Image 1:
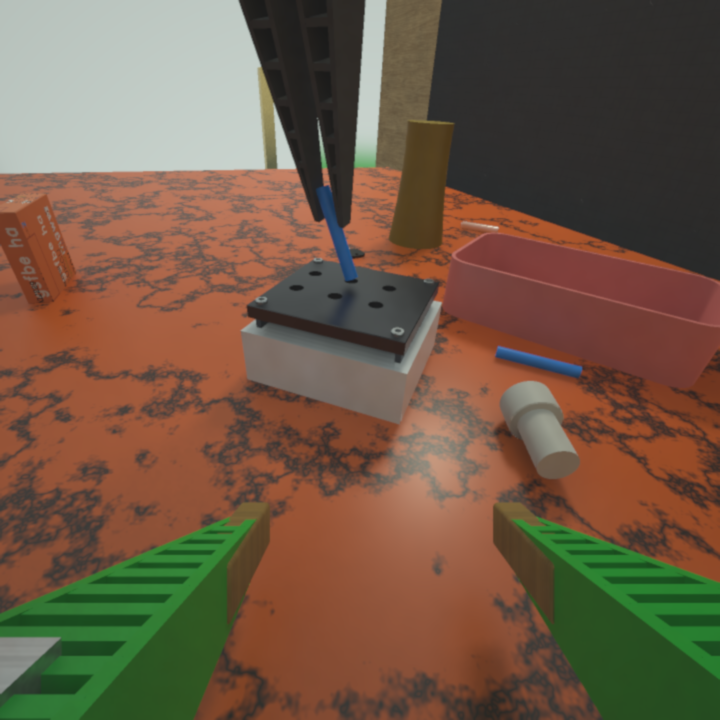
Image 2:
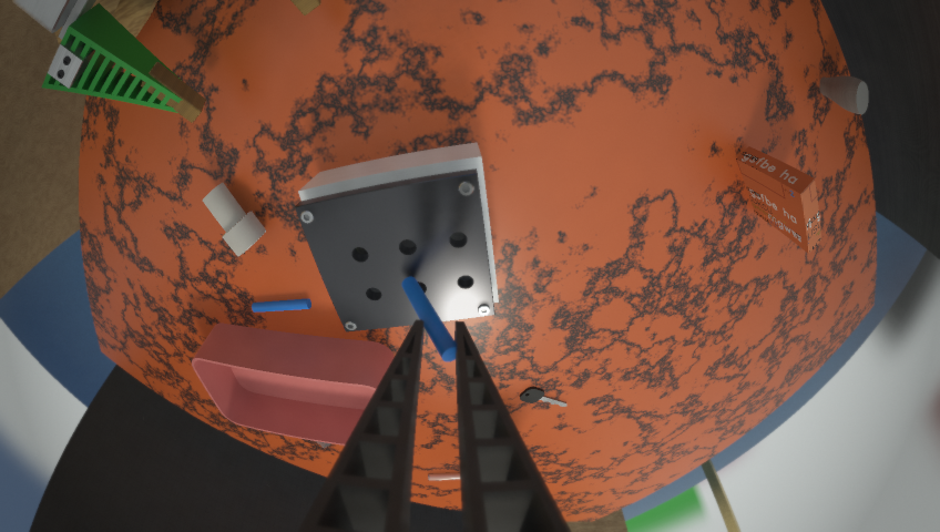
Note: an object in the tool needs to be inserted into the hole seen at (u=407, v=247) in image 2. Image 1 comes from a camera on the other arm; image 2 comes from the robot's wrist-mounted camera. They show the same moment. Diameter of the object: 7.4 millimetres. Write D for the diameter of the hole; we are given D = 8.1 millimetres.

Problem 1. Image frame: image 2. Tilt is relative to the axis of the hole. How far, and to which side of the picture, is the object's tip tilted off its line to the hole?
22.8° to the left

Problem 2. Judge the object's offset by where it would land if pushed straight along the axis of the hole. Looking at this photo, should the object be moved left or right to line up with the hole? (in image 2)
It should be moved left.

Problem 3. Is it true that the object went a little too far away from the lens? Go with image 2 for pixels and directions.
Yes
